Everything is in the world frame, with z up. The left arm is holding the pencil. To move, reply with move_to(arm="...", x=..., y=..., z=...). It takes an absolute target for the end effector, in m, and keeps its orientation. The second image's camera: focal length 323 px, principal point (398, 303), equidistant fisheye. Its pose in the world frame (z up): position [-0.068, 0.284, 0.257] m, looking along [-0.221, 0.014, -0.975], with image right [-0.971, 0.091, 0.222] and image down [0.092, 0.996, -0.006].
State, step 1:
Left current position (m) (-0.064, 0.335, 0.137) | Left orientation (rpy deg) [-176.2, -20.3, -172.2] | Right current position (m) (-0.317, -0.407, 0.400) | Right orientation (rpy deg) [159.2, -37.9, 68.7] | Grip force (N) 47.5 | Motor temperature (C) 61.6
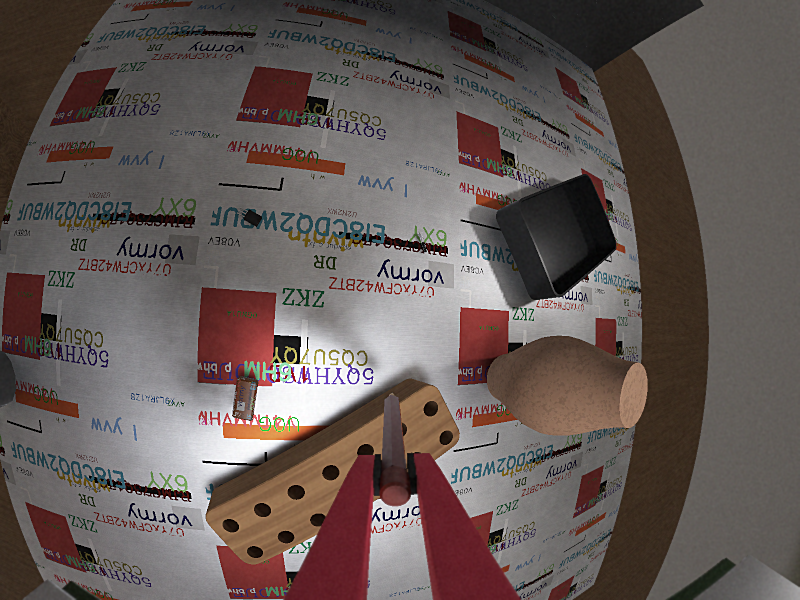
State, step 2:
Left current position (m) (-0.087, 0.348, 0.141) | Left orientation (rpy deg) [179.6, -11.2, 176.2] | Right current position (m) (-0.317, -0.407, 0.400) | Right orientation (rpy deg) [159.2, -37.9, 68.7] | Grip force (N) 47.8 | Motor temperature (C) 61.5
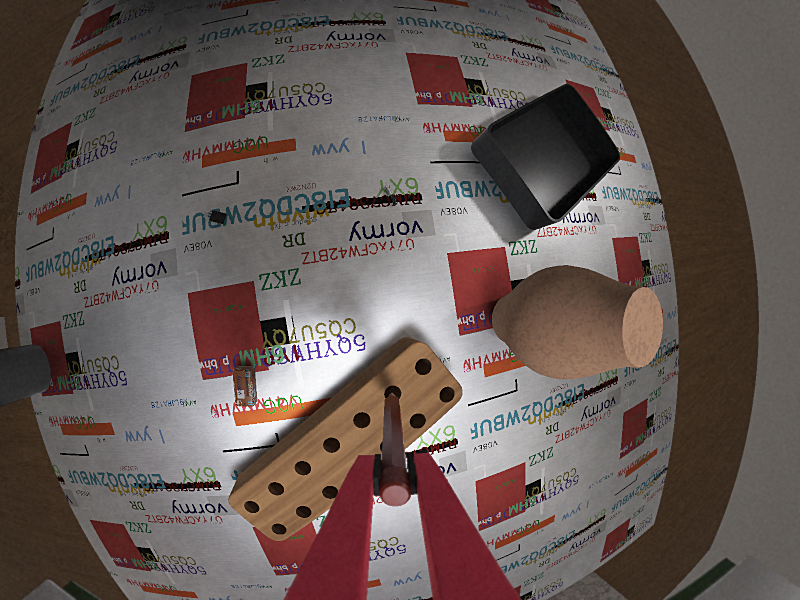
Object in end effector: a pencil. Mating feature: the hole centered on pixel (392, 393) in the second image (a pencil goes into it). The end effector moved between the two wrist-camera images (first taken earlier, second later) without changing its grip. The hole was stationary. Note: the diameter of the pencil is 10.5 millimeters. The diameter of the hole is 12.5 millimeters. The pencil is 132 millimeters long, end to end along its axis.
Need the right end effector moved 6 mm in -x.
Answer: move_to(arm="right", x=-0.323, y=-0.407, z=0.400)
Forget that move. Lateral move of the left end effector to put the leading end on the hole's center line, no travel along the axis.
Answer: move_to(arm="left", x=-0.088, y=0.349, z=0.141)
